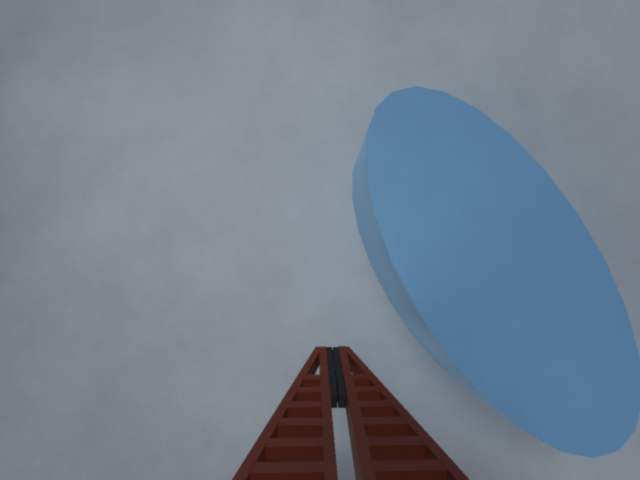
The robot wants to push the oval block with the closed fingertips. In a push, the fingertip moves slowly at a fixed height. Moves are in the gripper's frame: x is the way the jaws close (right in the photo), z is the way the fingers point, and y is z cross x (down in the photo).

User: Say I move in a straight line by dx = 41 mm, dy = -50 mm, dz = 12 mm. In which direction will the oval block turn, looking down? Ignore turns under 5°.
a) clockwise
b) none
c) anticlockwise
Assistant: a
